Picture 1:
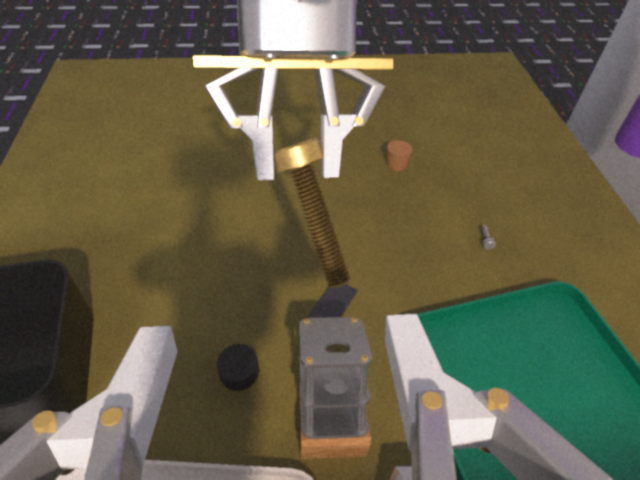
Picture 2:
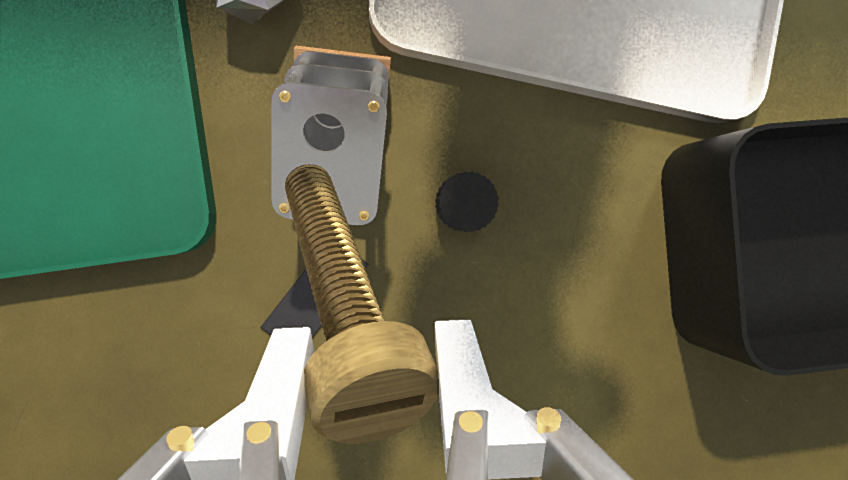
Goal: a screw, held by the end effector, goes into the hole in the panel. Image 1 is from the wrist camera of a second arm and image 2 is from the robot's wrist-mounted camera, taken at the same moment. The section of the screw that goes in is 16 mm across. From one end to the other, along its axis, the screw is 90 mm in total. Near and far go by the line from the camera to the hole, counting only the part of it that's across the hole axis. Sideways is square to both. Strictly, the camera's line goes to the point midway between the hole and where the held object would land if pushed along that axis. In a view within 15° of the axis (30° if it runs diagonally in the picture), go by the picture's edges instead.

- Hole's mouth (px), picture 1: (337, 347)
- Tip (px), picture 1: (339, 283)
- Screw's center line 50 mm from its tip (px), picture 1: (314, 209)
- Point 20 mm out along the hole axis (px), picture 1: (338, 320)
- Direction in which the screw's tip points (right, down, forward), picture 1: [0.31, 0.93, 0.20]
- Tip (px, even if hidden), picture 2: (307, 182)
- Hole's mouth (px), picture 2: (323, 133)
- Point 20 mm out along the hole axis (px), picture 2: (317, 152)
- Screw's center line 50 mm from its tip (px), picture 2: (340, 283)
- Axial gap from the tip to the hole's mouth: 46.6 mm
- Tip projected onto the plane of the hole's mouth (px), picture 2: (323, 134)
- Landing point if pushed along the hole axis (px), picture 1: (338, 347)

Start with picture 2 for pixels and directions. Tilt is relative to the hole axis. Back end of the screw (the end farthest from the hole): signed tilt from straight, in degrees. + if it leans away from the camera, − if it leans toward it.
3.5°

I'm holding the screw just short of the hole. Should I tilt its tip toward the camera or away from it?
Away from the camera.

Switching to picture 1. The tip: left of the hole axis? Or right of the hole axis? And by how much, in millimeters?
Right, 0.1 mm

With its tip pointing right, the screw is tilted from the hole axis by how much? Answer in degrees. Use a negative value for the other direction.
18.8

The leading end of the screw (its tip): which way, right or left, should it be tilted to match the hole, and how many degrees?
Left, 18.8°
